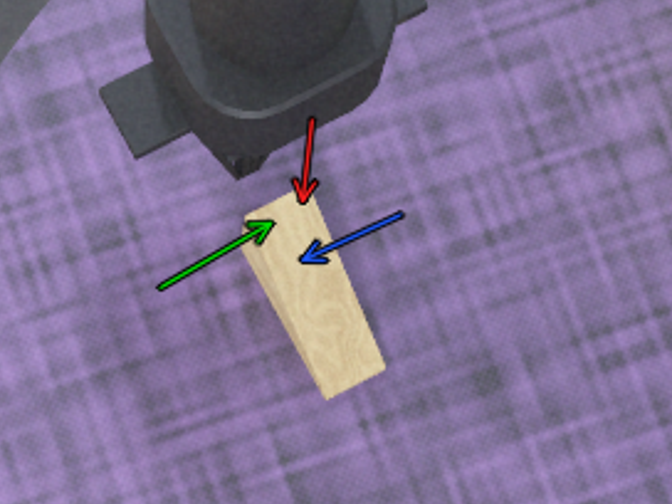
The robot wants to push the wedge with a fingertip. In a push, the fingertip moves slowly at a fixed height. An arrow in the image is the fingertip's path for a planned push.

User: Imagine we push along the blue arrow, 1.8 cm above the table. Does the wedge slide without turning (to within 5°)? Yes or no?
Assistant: No
